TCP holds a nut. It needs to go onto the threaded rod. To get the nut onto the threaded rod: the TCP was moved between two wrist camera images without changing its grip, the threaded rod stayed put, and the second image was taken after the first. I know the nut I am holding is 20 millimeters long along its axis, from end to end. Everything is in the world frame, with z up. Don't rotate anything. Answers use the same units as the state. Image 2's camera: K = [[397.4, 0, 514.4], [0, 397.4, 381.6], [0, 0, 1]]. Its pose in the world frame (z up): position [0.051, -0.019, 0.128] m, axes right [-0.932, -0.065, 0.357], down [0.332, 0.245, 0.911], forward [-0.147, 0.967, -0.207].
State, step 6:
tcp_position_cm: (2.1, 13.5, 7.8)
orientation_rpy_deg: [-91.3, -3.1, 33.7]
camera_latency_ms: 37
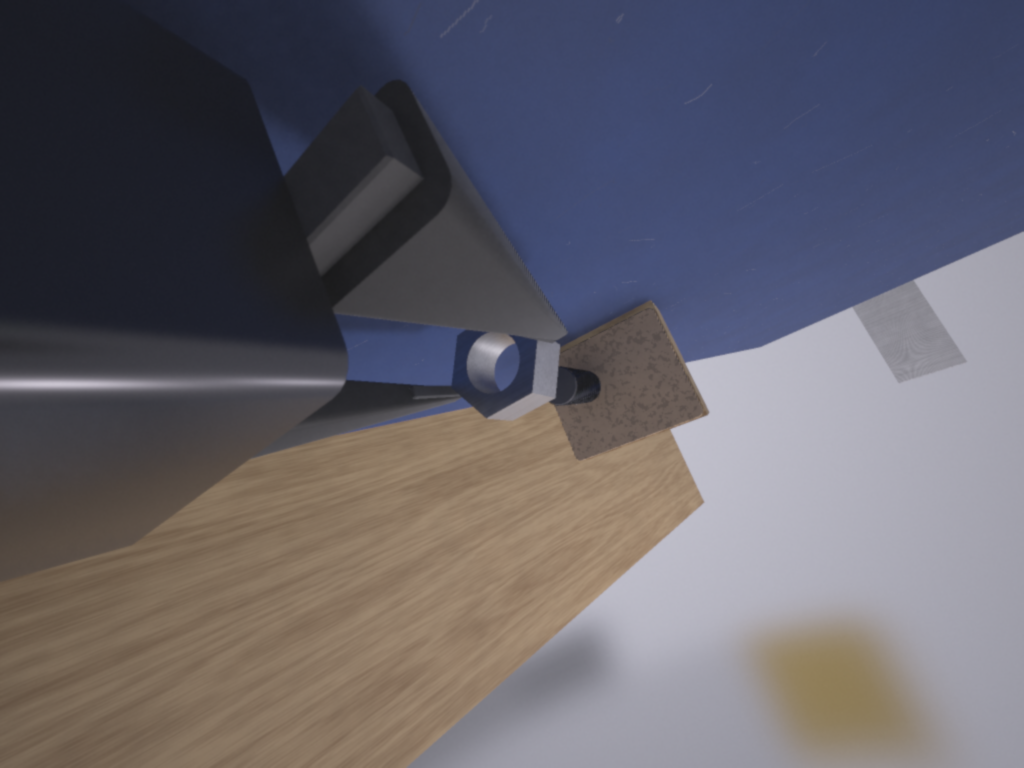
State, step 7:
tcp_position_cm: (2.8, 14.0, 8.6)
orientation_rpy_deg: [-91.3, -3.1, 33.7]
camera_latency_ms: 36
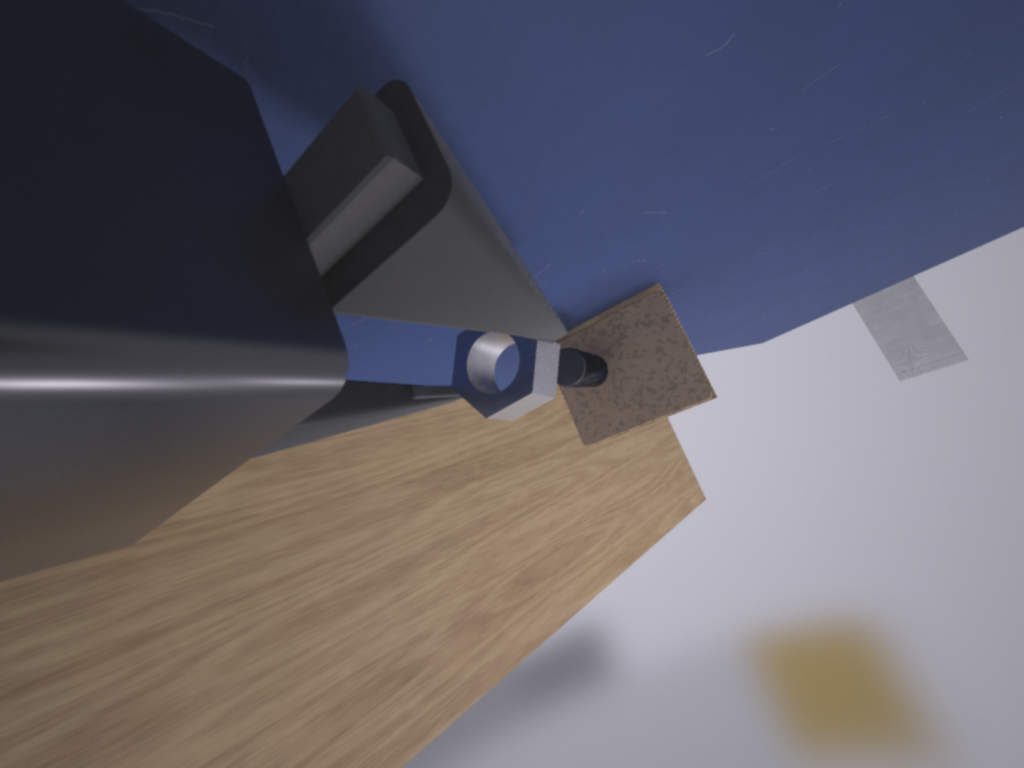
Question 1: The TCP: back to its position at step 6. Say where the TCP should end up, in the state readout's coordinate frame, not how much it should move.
(2.1, 13.5, 7.8)

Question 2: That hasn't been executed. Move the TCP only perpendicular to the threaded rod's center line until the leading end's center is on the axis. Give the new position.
(2.8, 14.0, 8.1)

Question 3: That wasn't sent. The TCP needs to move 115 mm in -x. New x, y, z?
(-8.7, 14.0, 8.6)
